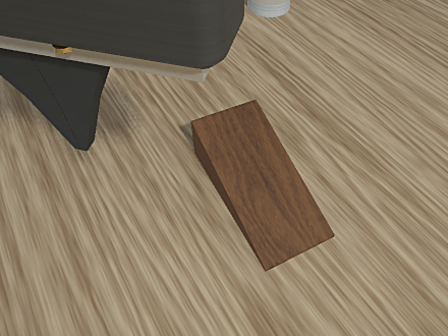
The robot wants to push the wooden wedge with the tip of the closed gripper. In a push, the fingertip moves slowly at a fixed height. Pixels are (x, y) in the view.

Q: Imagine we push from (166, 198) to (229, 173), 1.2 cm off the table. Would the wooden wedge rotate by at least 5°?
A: No.
